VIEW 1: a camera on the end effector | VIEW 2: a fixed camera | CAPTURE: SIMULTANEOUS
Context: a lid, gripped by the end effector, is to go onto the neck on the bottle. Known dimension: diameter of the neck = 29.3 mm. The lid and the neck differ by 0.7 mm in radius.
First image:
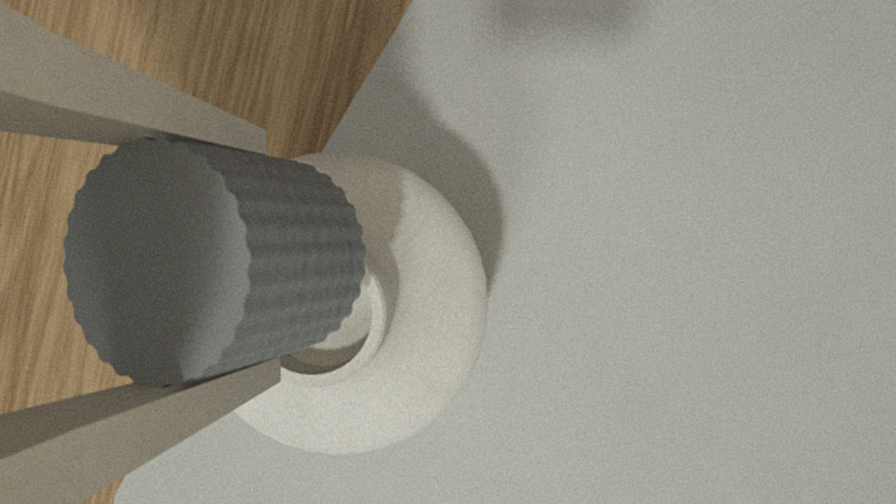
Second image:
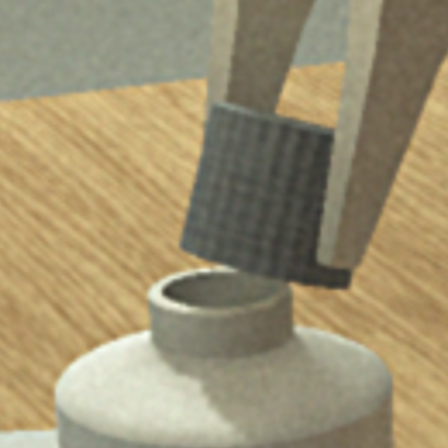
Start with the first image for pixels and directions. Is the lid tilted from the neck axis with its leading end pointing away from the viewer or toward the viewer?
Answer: Toward
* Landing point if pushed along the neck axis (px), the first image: (294, 255)
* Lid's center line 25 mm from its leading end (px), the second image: (293, 145)
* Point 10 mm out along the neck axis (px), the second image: (218, 241)
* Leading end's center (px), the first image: (283, 255)
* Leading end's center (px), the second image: (264, 267)
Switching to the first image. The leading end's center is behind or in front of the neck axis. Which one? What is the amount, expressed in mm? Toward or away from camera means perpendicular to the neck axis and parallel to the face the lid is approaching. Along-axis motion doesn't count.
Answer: Behind, 0.8 mm
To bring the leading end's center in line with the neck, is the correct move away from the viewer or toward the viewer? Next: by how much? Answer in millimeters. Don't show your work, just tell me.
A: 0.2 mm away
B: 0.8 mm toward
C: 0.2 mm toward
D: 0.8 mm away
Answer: B
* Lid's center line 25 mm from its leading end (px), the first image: (175, 261)
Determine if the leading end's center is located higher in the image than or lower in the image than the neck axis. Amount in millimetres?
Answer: Higher, 11.8 mm
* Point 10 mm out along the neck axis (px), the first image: (295, 319)
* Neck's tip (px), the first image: (311, 313)
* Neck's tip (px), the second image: (220, 289)
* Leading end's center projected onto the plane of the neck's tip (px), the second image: (265, 299)
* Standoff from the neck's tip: 6.7 mm
